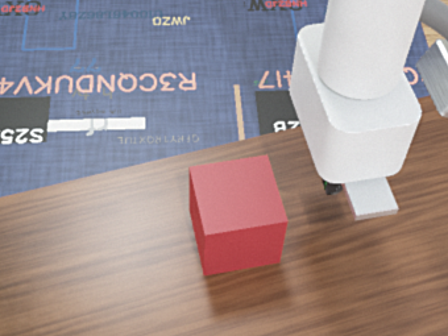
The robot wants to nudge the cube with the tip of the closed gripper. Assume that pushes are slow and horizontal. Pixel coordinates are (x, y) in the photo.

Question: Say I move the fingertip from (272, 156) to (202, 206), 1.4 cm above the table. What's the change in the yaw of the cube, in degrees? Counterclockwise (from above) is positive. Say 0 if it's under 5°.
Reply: 41
